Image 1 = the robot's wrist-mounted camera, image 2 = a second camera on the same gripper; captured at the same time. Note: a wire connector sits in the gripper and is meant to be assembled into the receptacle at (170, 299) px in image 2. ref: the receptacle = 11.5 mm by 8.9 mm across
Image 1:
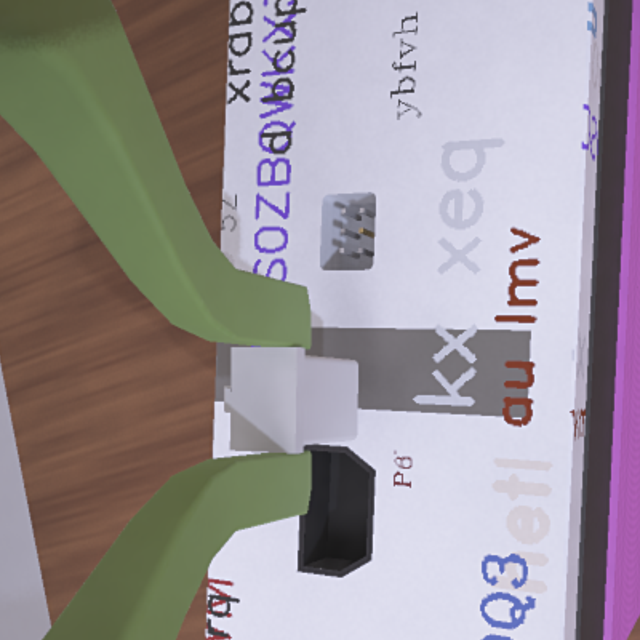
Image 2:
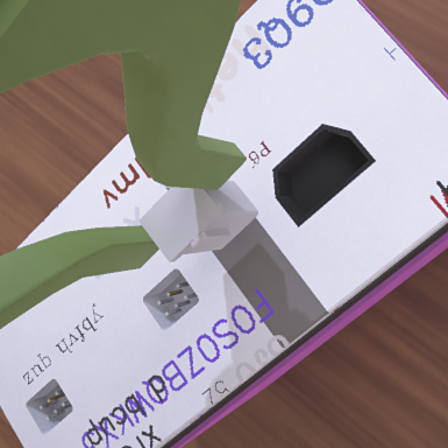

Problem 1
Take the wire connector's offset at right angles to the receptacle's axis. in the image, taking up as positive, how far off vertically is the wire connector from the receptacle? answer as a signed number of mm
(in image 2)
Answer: +14.8 mm
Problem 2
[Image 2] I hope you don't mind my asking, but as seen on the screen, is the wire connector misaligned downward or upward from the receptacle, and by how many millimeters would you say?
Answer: Upward, 14.8 mm
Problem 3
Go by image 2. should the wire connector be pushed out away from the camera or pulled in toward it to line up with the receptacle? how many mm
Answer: pushed out away from the camera, 20.3 mm
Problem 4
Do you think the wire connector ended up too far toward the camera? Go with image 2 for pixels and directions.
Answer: Yes
